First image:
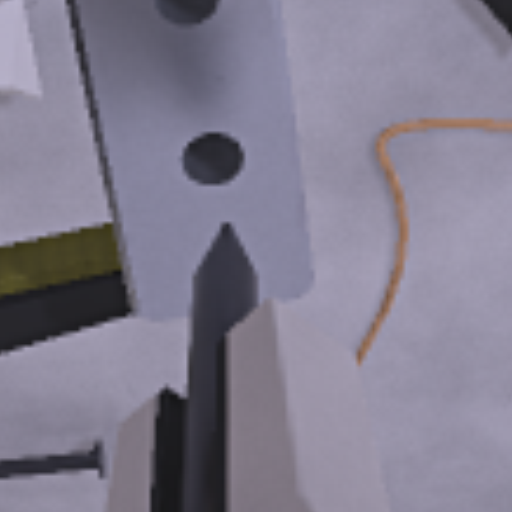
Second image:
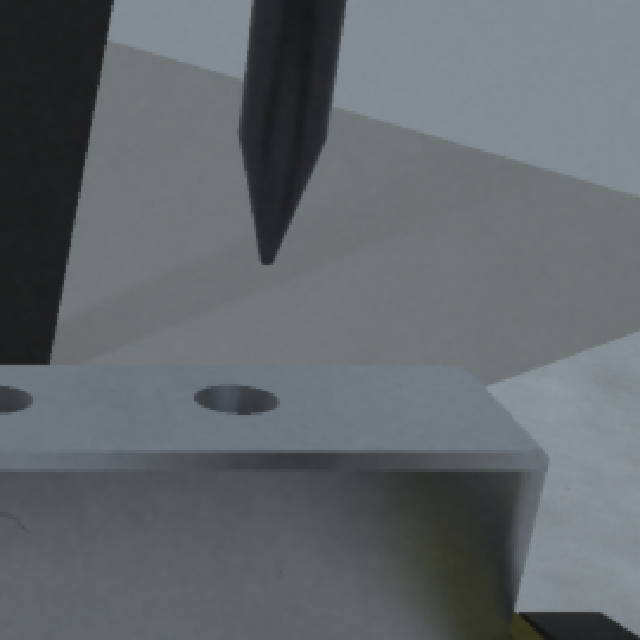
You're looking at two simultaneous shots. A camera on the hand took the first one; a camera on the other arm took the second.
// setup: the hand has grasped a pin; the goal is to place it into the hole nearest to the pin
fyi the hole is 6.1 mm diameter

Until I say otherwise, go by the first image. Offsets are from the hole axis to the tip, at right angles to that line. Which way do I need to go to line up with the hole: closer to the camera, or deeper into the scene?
Closer to the camera.

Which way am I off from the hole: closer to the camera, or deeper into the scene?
Deeper into the scene.

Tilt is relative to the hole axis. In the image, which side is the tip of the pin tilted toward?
Right

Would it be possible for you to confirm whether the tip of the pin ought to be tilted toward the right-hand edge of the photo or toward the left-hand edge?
It ought to be tilted toward the left-hand edge.
